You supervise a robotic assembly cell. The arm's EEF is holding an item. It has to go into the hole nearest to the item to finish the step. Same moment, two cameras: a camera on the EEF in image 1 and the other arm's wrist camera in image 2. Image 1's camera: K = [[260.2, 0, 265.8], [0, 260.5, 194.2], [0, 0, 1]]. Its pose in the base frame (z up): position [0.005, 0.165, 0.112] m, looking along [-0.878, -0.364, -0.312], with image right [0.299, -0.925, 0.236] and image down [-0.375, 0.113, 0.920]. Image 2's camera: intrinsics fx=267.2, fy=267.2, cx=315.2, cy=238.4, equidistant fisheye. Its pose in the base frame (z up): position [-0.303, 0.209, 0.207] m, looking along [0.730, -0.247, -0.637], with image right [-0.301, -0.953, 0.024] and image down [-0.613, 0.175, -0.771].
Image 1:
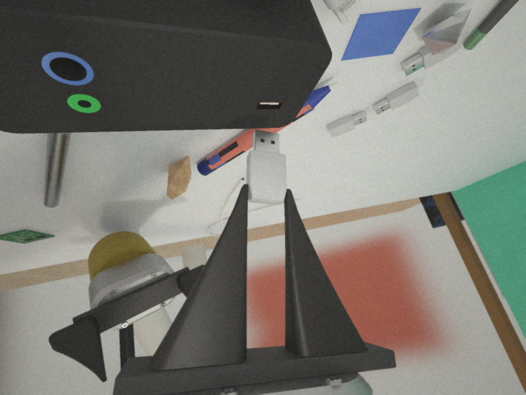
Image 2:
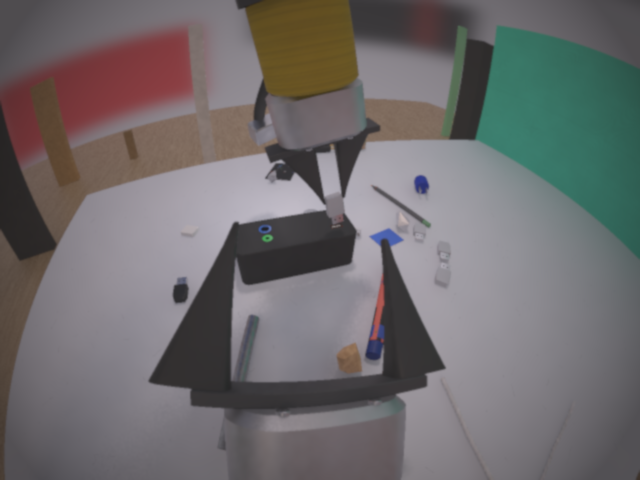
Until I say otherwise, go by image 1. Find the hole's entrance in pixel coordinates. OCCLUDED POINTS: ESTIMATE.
(269, 106)
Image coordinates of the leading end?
(266, 133)
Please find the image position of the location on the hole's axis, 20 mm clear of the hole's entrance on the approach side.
(279, 141)
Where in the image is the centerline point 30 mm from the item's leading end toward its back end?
(266, 191)
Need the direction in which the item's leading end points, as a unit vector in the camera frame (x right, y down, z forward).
[0.00, -0.94, 0.33]
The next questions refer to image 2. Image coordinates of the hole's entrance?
(336, 226)
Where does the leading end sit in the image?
(337, 221)
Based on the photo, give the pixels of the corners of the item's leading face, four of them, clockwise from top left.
(331, 222), (341, 218), (343, 221), (332, 224)
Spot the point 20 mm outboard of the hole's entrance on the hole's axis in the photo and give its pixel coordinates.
(337, 210)
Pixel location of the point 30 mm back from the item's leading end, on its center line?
(333, 199)
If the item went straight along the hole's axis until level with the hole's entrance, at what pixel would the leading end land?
(336, 230)
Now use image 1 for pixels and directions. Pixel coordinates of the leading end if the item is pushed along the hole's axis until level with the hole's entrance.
(260, 114)
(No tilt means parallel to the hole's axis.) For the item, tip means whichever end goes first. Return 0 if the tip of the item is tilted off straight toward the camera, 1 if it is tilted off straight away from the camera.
1
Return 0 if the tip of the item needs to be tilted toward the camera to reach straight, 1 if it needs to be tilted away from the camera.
0
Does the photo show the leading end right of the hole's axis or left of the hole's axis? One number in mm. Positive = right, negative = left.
-5.2
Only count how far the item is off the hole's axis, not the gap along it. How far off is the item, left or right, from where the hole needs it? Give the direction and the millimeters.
5.2 mm left
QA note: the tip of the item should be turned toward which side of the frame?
Left
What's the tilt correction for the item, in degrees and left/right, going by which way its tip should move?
13.2° left
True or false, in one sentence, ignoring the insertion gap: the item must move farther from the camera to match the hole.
False, it must not move farther from the camera.
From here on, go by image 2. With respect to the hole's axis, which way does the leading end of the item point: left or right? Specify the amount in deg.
Right, 10.2°
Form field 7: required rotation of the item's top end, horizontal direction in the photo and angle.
Right, 10.2°
